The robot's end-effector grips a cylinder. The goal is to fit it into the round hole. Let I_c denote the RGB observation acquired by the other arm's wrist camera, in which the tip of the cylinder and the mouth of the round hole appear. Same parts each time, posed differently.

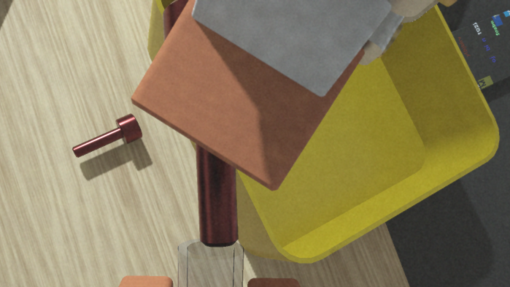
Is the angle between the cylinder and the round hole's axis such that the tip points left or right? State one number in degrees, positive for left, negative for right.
-3.6
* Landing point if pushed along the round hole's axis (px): [219, 247]

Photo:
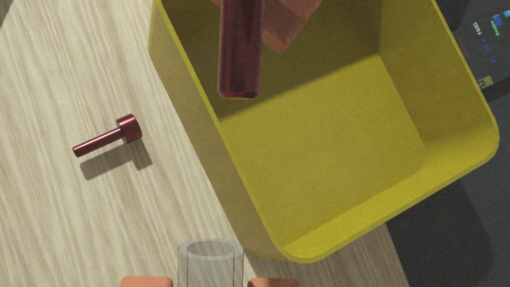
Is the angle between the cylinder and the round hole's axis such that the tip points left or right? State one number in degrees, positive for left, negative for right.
1.5
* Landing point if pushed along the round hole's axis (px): [233, 251]

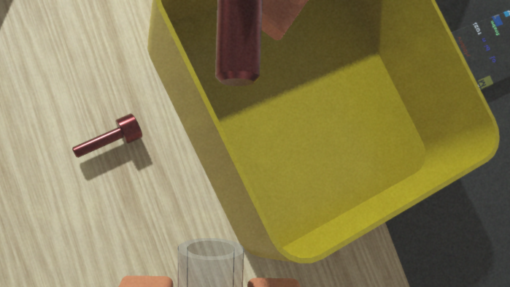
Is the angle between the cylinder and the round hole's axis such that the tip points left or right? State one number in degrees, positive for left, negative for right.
0.5
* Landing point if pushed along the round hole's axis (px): [232, 255]

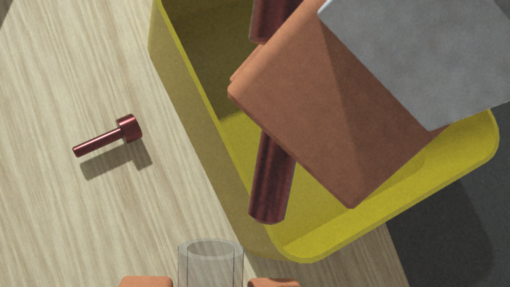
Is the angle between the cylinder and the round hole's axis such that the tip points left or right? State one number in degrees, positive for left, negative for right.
7.0
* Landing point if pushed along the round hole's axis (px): [264, 242]

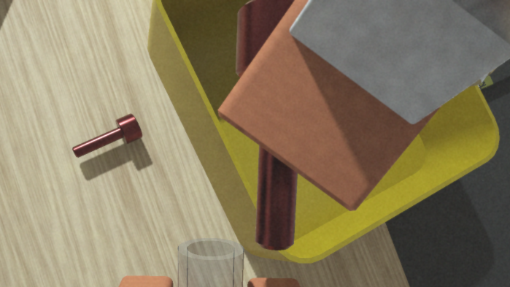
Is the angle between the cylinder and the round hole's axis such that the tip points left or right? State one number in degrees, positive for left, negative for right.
0.4
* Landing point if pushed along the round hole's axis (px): [274, 247]

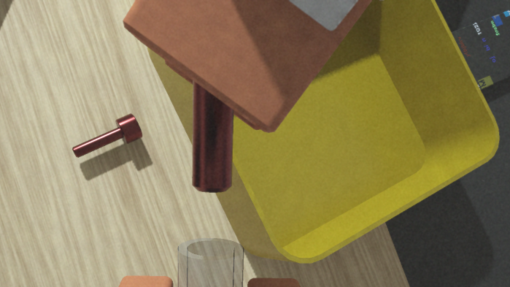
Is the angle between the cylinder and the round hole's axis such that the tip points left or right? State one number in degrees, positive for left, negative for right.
0.0
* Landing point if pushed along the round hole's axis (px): [210, 248]
